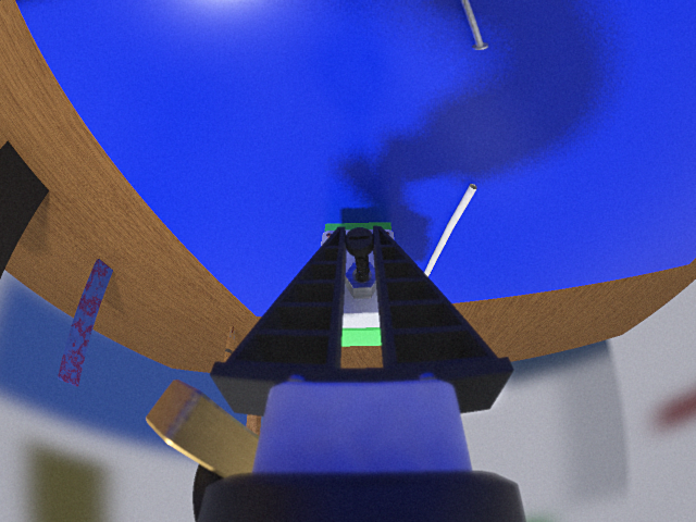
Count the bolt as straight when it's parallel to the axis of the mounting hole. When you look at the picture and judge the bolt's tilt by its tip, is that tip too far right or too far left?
The tip is too far right.
